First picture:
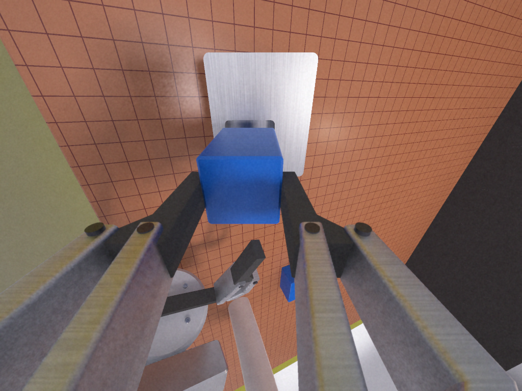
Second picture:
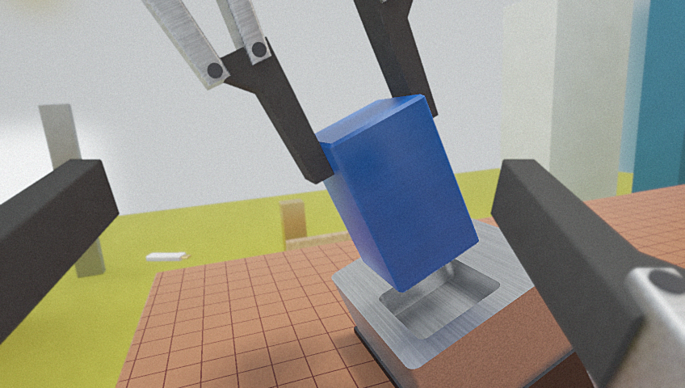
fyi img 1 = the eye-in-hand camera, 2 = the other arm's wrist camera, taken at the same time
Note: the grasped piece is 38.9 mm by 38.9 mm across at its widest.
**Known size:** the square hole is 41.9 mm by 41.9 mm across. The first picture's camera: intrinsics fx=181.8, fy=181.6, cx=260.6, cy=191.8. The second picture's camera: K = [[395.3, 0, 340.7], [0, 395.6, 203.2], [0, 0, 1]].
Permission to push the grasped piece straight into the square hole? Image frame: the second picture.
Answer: Yes. It's lined up and straight, so guide it straight in.
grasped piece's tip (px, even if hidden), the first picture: (249, 153)
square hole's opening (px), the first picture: (250, 145)
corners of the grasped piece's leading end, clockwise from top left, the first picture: (223, 129), (273, 129), (271, 174), (228, 174)
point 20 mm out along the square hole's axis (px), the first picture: (249, 152)
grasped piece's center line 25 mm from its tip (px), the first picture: (247, 165)
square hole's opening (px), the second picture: (434, 291)
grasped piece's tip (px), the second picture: (417, 253)
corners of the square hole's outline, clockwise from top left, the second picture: (376, 297), (445, 253), (503, 284), (421, 342)
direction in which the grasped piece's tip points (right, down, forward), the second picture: [0.42, 0.85, 0.32]
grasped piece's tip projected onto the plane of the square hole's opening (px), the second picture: (434, 292)
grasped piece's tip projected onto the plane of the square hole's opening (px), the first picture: (250, 145)

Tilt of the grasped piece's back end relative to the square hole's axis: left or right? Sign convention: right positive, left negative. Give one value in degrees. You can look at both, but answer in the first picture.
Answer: -1
